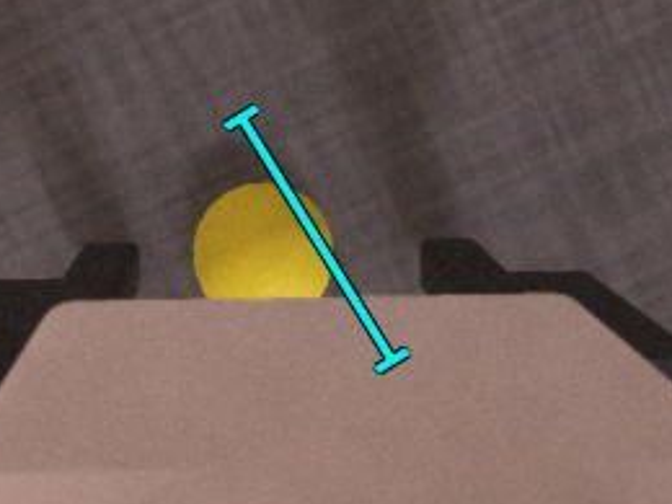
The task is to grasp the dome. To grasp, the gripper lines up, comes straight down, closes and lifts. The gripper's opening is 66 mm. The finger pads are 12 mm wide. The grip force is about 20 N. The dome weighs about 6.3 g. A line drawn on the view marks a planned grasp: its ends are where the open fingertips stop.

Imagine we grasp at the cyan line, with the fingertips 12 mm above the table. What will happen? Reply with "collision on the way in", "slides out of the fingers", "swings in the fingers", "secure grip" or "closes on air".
slides out of the fingers
